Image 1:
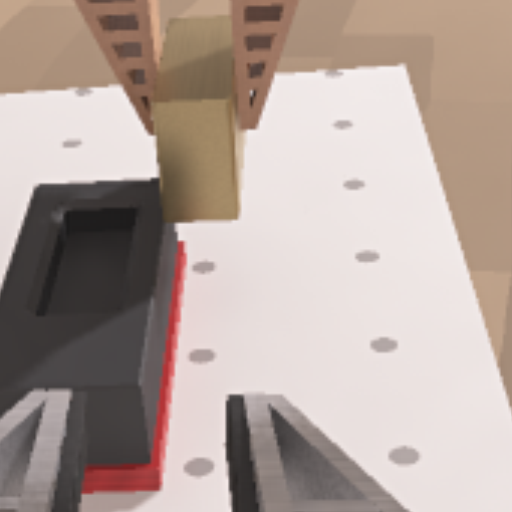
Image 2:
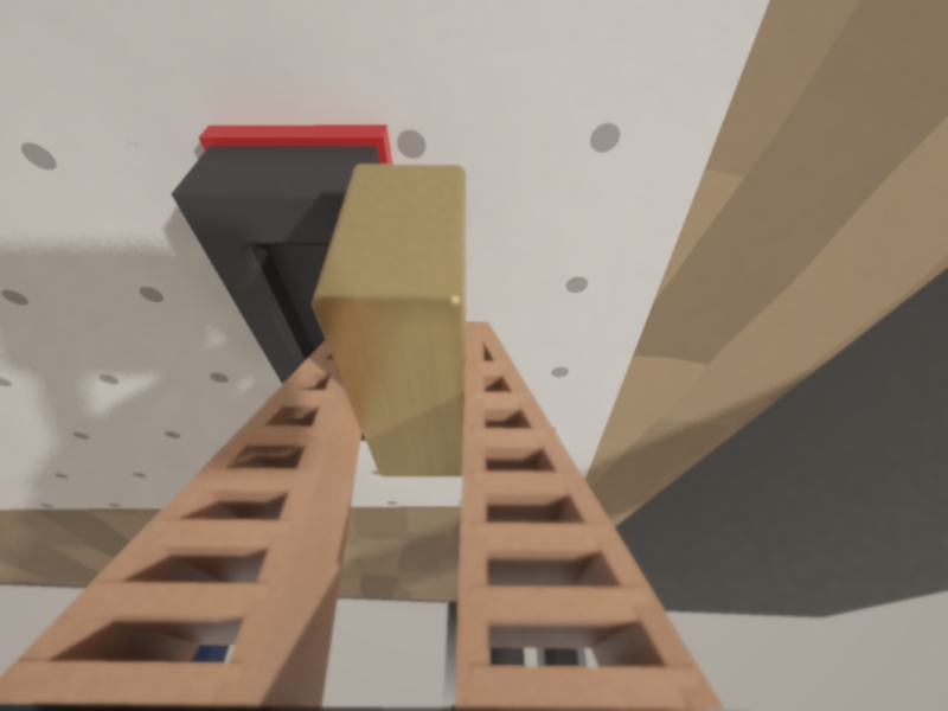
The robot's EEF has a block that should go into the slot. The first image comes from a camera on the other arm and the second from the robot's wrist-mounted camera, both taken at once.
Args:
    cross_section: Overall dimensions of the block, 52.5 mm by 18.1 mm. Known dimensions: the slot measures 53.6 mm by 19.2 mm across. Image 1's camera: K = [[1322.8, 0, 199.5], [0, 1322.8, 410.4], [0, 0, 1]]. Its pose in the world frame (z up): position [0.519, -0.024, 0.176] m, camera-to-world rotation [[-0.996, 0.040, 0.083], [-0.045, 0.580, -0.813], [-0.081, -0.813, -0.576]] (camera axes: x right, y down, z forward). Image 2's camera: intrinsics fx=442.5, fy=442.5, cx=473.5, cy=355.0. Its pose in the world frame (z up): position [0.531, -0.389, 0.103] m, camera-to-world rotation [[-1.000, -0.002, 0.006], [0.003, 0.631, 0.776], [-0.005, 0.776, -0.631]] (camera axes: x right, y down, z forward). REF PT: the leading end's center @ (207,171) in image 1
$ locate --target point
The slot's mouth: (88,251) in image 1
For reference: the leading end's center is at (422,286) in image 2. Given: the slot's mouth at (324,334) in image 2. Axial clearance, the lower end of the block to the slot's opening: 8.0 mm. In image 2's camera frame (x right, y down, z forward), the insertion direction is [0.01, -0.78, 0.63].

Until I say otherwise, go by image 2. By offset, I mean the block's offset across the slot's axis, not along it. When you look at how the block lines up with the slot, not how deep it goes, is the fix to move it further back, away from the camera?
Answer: Yes
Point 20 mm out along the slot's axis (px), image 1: (77,175)
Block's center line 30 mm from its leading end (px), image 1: (197,56)
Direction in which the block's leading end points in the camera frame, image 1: [0.08, 0.80, 0.59]
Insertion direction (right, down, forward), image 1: [0.08, 0.81, 0.58]
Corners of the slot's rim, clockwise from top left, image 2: (246,250), (336,250), (379,393), (316,392)
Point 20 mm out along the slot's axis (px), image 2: (305,399)
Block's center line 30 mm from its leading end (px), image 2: (409,412)
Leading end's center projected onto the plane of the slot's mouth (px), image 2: (425,261)
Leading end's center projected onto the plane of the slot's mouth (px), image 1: (209,200)

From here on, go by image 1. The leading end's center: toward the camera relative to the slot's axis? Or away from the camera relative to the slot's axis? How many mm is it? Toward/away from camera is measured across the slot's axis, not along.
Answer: Away, 20.2 mm

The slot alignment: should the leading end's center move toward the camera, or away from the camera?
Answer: Toward
